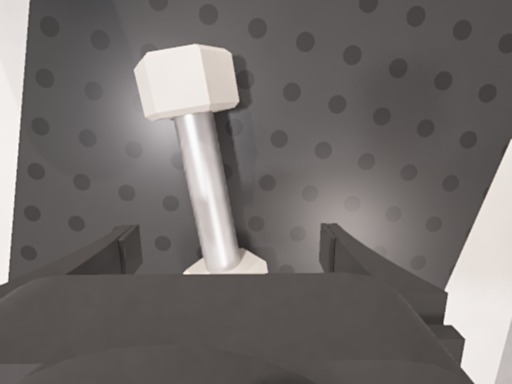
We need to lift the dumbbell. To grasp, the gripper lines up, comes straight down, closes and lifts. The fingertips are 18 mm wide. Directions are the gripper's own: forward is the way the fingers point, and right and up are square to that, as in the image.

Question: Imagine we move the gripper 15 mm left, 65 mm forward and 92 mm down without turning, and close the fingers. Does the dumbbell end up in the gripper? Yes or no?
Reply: No

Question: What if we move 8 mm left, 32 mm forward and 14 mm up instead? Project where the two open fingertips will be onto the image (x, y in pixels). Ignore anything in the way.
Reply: (145, 193) and (293, 192)

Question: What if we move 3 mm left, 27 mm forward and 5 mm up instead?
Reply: (153, 213) and (304, 212)

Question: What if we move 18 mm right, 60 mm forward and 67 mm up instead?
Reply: (197, 90) and (333, 89)

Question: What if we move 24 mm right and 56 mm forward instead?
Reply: (213, 206) and (340, 205)

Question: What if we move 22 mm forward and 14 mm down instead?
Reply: (158, 252) and (309, 250)

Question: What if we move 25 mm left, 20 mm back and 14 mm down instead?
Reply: (60, 299) and (263, 297)
